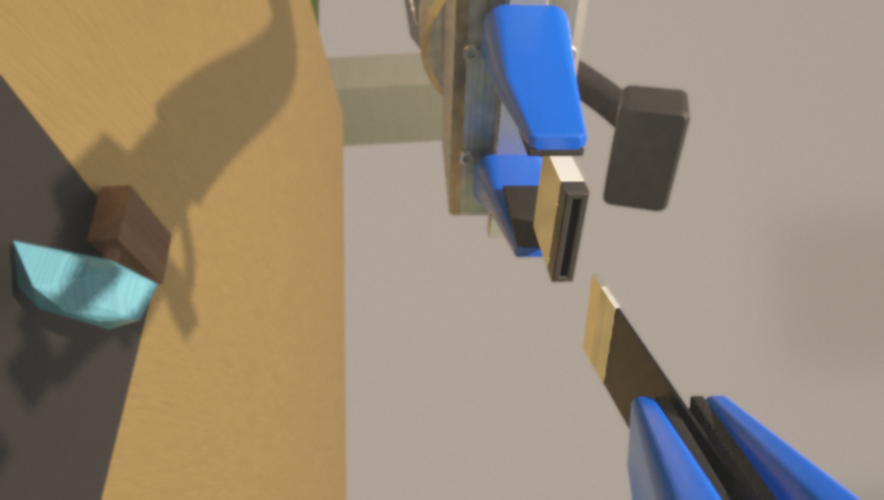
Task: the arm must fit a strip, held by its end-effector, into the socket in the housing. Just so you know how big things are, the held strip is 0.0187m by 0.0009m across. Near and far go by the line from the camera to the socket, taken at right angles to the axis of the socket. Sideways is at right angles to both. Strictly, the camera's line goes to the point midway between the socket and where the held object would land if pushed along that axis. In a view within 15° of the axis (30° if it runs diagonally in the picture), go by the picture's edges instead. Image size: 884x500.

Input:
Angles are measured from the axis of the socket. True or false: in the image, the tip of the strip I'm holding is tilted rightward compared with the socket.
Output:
False

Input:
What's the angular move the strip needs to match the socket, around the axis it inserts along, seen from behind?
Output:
4 degrees clockwise

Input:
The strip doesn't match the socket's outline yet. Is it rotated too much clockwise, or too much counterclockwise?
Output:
It's rotated too much counterclockwise.

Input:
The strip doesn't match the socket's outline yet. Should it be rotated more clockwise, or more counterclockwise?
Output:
It should be rotated more clockwise.

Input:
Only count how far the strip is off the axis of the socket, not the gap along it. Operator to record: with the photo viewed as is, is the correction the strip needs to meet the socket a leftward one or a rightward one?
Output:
Rightward

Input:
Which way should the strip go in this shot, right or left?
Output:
It should go right.

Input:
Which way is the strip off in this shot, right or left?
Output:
It's off to the left.

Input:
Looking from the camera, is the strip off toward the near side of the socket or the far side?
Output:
Far side

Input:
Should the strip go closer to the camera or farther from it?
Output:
Closer
